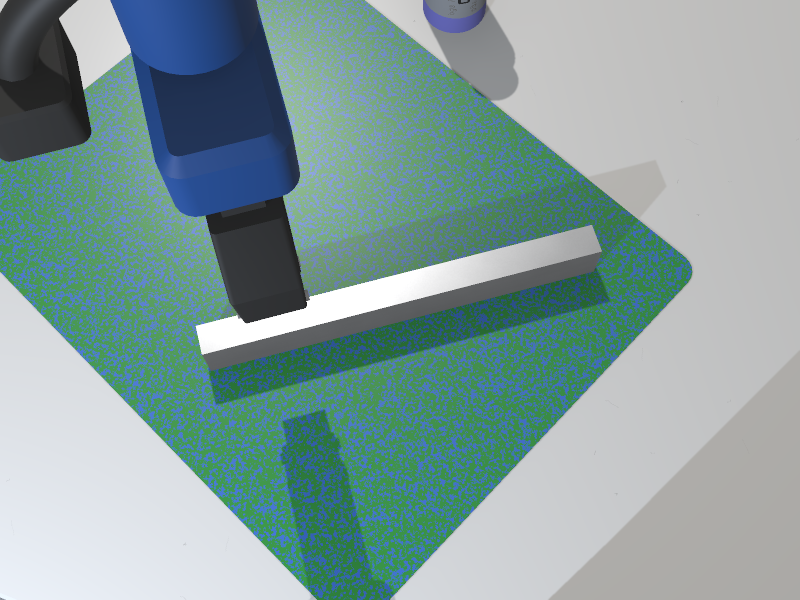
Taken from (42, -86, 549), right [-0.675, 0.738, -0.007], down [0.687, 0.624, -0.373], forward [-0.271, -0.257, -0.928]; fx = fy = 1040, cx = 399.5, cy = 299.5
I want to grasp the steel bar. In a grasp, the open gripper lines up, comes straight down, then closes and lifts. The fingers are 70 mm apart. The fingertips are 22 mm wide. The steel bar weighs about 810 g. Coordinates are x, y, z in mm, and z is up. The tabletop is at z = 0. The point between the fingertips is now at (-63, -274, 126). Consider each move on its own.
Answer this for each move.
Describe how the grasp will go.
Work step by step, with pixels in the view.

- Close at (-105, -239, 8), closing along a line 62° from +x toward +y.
Open fingertips: (363, 255) and (404, 365)
Their height above the table: 8 mm
Way in: clear.
The fingers overlap it by 19 mm from their tips.
Width at the pads: 17 mm
Once gripped, the pads press on it head-on.
Weight: about 810 g
Center of mass: (401, 297), 11 mm horizontally from the middle of where it's gripped
The pads can hold that.
Answer: It's held firmly, and lifts cleanly.

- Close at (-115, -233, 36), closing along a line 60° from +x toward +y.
Open fingertips: (384, 227) and (423, 342)
Their height above the table: 36 mm
Way in: clear.
Between the pads: nothing. They close 9 mm short of it.
Answer: The fingers miss it, and close on air.

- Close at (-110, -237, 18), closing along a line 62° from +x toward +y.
Open fingertips: (371, 243) and (413, 355)
Their height above the table: 18 mm
Way in: clear.
The fingers overlap it by 9 mm from their tips.
Width at the pads: 17 mm
Once gripped, the pads press on it head-on.
Weight: about 810 g
Center of mass: (401, 297), 6 mm horizontally from the middle of where it's gripped
The pads can hold that.
Answer: It's held firmly, and lifts cleanly.
